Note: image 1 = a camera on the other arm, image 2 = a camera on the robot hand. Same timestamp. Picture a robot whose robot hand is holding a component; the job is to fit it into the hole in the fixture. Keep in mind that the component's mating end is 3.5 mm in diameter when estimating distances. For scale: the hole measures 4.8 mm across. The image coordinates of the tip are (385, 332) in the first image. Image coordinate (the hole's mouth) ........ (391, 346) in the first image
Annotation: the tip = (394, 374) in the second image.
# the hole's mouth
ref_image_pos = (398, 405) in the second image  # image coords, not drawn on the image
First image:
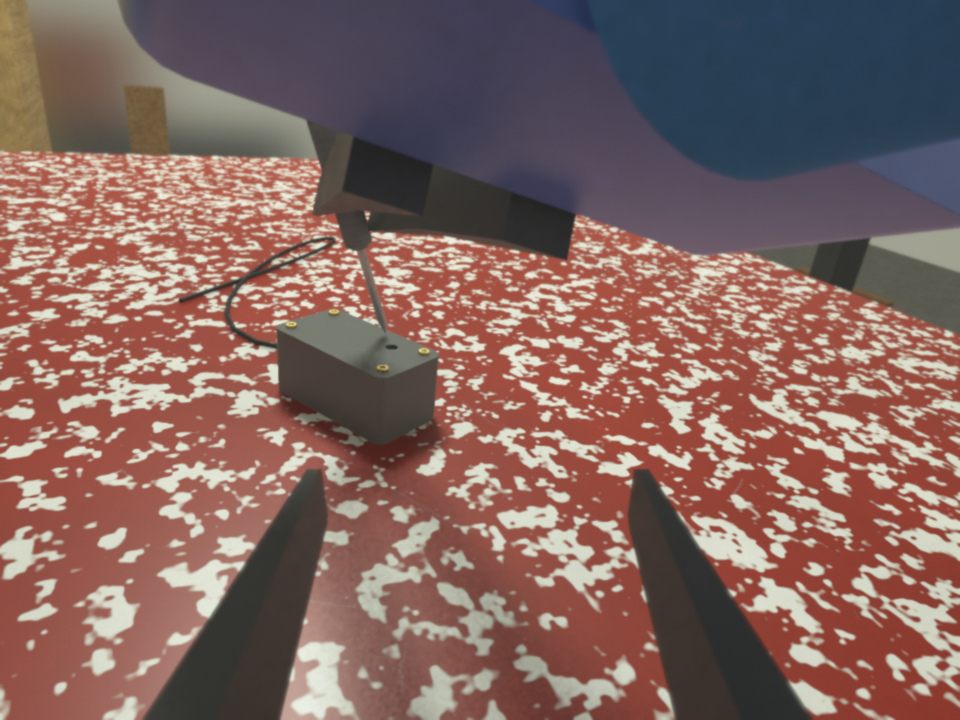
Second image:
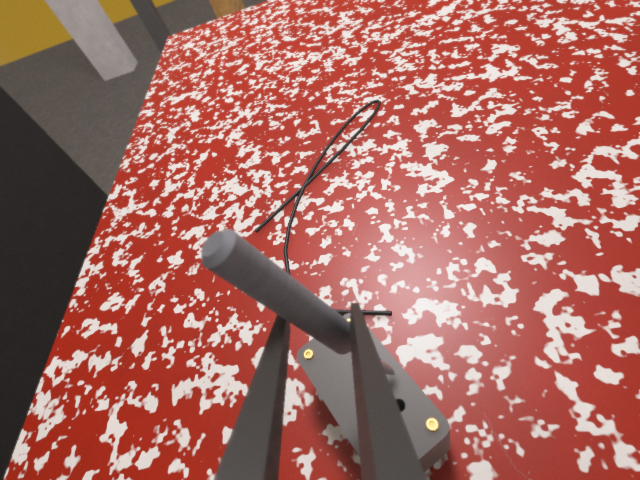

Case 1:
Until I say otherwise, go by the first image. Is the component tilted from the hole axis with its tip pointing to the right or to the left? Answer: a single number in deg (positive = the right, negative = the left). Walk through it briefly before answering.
Tip at (385, 332)
50 mm back along its center line: (351, 216)
If it were straight, that would be at (390, 211)
The difference has a component of 38.8 px to the left
At about 2.7 px/mm, that's 38.8 / 2.7 = 14.4 mm
Its rear end leans asin(14.4 / 50) = 17° that way, so its tip points to the right
Answer: 17
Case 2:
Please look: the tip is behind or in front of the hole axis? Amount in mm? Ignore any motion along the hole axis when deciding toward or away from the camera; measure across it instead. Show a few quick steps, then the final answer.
The first image: tip at (385, 332), hole at (391, 346)
The second image: tip at (394, 374), hole at (398, 405)
Let g be the gap along the axis, d the offset away from the first image's camera, and s the offset to the right in the first image
s ≈ -2.8 mm
In the first image it looks 5.8 mm out along the axis: 0.91 g + 0.41 d = 5.8
In the second image it looks 11.1 mm out along the axis: 0.28 g + 0.84 d - 0.47 s = 11.1
Solving: g = 1.3 mm, d = 11.2 mm
Answer: 11.2 mm behind
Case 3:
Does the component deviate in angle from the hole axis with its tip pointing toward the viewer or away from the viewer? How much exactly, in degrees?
4° away
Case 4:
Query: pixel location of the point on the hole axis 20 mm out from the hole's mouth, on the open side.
(393, 299)
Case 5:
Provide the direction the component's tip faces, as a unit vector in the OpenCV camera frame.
[0.19, 0.84, 0.51]
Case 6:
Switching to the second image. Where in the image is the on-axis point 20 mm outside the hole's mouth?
(391, 388)
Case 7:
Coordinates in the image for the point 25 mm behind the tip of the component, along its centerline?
(365, 353)
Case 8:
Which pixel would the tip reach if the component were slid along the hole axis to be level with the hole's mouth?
(394, 375)
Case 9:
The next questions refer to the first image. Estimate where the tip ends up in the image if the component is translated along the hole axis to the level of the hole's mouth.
(385, 335)
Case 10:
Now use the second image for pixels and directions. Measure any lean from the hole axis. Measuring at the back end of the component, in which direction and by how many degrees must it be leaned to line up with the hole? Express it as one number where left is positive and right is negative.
-17°
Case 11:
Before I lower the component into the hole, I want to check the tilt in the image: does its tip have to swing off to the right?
No
